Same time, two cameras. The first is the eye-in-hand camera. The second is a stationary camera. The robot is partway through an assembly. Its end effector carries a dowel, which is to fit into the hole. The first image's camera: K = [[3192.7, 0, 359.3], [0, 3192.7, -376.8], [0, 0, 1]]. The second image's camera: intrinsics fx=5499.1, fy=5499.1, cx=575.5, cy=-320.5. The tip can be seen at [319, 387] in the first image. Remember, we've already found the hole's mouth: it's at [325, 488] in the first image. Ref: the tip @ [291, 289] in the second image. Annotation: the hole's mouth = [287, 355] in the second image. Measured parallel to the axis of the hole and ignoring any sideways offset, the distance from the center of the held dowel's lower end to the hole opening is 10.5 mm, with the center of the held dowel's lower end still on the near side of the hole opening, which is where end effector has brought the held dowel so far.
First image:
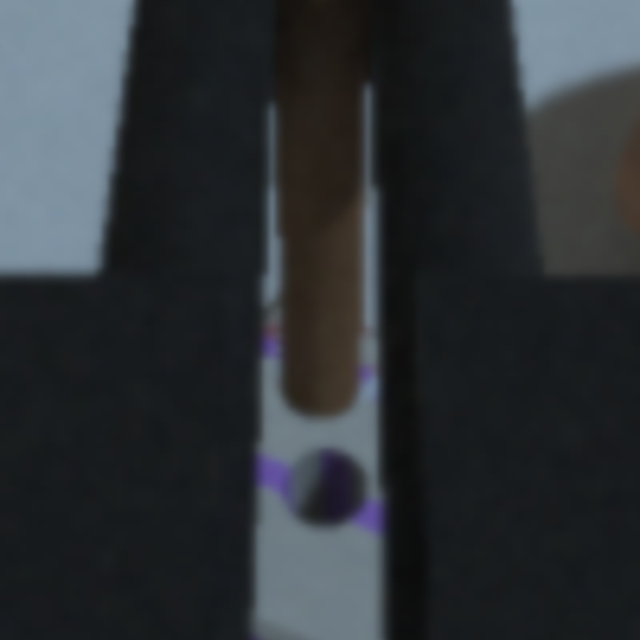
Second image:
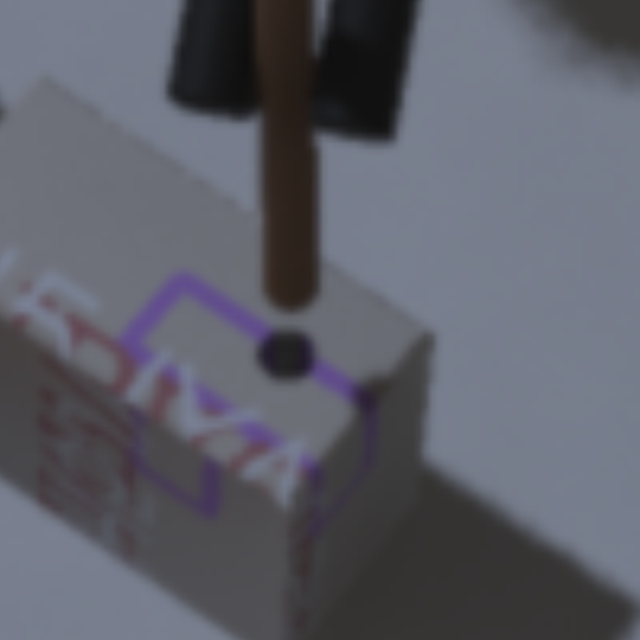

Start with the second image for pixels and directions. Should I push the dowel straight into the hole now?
Not yet. Swing the dowel's upper end 2° to the right, pivoting on its tip. Then slide it straight in.
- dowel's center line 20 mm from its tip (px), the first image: [321, 156]
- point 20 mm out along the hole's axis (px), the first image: [314, 287]
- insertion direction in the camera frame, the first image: [0.02, 0.68, 0.73]
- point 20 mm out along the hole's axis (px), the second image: [294, 227]
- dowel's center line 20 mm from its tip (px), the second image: [288, 160]
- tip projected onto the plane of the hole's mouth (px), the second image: [287, 355]
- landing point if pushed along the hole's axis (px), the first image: [325, 488]
